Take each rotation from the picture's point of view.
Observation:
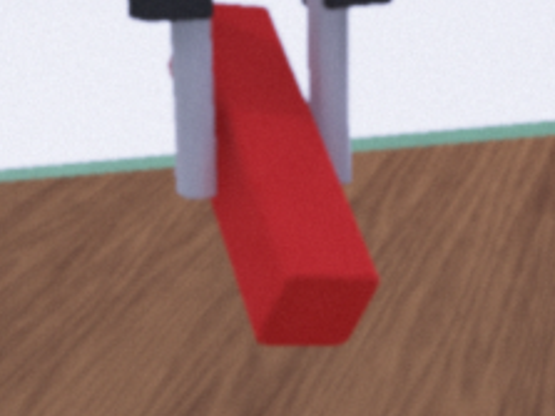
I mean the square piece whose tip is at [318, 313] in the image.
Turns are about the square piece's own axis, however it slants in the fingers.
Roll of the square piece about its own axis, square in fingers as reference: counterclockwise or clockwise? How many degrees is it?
clockwise, 9 degrees
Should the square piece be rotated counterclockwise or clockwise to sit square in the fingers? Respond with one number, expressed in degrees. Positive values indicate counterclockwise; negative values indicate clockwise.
9
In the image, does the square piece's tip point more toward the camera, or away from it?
toward
